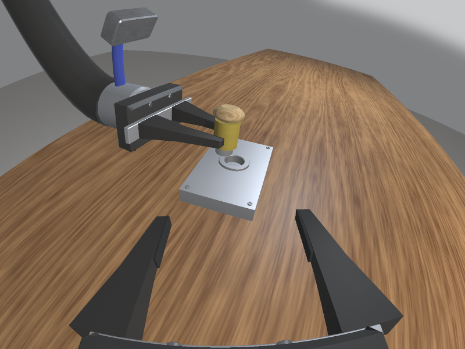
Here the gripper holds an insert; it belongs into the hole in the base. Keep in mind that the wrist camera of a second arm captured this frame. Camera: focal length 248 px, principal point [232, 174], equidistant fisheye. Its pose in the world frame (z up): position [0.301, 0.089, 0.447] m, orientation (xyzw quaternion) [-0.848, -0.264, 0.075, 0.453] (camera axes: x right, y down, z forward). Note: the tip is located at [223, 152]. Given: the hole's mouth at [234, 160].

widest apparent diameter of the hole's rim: 20 px
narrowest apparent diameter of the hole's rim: 10 px
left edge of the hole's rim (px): [224, 159]
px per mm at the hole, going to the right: 1.0
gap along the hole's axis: 2.5 mm
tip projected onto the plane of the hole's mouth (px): [223, 154]

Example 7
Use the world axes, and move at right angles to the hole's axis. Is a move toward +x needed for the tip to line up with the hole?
yes

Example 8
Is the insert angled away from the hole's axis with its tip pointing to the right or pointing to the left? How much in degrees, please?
1 degree left

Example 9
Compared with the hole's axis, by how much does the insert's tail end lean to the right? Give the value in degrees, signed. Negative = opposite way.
1

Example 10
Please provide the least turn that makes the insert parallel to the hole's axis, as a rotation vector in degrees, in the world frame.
[2, 0, 0]

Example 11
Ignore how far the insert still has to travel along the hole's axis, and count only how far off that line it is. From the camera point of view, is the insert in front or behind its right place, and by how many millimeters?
Behind, 9.2 mm

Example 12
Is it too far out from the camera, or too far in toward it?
Too far out from the camera, 9.2 mm.

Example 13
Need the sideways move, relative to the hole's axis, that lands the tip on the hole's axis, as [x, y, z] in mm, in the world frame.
[14.7, -2.5, 0.0]

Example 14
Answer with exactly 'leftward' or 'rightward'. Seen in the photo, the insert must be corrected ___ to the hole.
rightward

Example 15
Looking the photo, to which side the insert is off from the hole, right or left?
Left
